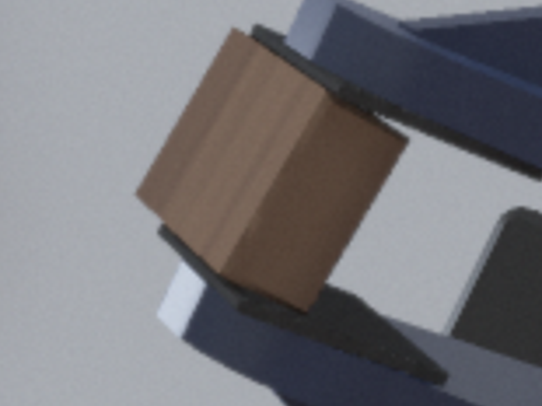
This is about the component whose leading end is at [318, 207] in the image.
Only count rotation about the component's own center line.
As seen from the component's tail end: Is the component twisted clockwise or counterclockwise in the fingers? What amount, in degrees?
counterclockwise, 6°
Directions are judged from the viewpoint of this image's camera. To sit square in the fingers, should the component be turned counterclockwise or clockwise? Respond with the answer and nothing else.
counterclockwise
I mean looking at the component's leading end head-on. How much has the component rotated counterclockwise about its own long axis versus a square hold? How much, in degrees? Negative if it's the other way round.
-6
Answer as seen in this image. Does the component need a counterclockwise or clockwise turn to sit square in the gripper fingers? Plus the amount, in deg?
counterclockwise, 6°
